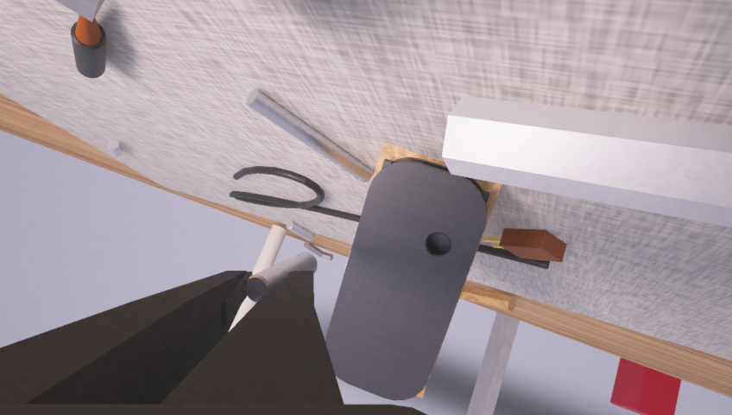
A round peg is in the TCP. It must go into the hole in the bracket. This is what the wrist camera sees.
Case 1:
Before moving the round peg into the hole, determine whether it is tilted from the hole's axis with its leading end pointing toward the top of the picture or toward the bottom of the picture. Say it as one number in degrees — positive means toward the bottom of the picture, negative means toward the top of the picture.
6

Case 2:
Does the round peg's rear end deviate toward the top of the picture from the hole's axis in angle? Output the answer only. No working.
Yes

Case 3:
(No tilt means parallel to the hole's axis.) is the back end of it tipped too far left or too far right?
left
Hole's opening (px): (438, 244)
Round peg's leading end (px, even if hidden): (307, 263)
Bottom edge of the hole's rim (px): (437, 256)
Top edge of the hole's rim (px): (438, 233)
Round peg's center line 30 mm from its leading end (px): (260, 287)
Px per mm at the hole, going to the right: 2.7
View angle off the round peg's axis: 30°
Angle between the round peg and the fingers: 20°
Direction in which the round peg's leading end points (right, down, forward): [0.35, -0.13, 0.93]
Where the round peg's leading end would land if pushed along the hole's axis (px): (329, 240)
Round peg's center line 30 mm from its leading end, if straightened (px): (271, 299)
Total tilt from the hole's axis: 9°
